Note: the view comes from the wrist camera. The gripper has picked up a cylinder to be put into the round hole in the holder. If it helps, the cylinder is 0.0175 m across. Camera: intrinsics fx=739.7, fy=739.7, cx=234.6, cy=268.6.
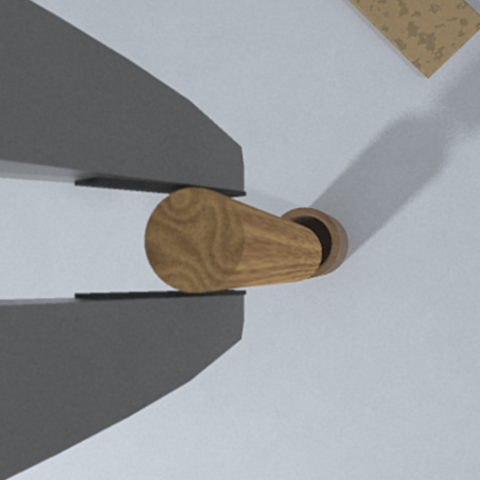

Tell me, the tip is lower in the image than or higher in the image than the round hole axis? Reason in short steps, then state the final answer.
Tip at (292, 253), round hole at (303, 243)
Gap along the axis ≈ 14.2 mm
Pushed straight in, it lands at (300, 253)
Its miss has a component of 10.2 px toward the bottom of the picture
Scale that way ≈ 3.12 px/mm
Offset = 10.2 / 3.12 = 3.3 mm
Final answer: Lower
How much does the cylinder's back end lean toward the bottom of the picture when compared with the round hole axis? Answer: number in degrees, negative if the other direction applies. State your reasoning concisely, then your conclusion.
Tip at (292, 253)
50 mm back along its center line: (258, 248)
If it were straight, that would be at (258, 252)
The difference has a component of 3.9 px toward the top of the picture
At about 4.23 px/mm, that's 3.9 / 4.23 = 0.9 mm
Its back end leans asin(0.9 / 50) = 1° that way, so its tip points toward the bottom of the picture
Final answer: -1
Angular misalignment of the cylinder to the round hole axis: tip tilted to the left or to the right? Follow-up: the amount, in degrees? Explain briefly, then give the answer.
Tip at (292, 253)
50 mm back along its center line: (258, 248)
If it were straight, that would be at (258, 252)
The difference has a component of 0.1 px to the right
At about 4.14 px/mm, that's 0.1 / 4.14 = 0.0 mm
Its back end leans asin(0.0 / 50) = 0° that way
Final answer: 0°
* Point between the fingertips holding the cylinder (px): (234, 243)
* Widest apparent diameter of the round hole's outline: 56 px
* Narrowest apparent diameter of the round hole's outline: 55 px
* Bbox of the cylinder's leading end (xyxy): [264, 224, 321, 282]
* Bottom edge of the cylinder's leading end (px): (292, 282)
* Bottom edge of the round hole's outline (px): (303, 271)
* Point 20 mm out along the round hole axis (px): (293, 242)
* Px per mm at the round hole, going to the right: 3.1
